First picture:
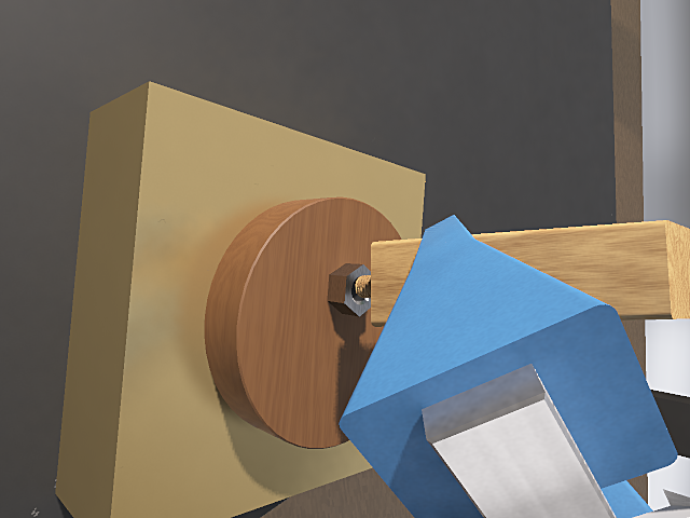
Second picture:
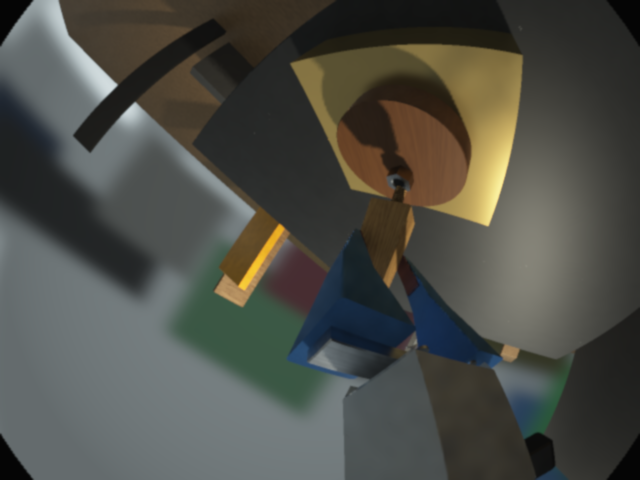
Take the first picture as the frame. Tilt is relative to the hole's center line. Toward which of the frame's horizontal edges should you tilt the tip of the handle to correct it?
Toward the top edge

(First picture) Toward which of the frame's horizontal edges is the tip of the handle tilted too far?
Toward the bottom edge

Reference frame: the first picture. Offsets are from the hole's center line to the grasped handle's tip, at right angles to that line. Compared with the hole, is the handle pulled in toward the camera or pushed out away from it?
Pulled in

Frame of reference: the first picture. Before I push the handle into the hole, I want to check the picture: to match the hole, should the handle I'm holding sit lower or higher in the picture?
lower

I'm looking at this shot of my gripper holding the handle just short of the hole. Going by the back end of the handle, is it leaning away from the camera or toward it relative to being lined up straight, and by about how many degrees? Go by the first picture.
Toward the camera, 5°

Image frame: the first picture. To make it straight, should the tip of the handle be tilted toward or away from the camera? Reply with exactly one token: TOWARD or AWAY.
TOWARD

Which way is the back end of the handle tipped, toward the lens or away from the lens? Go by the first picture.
Toward the lens
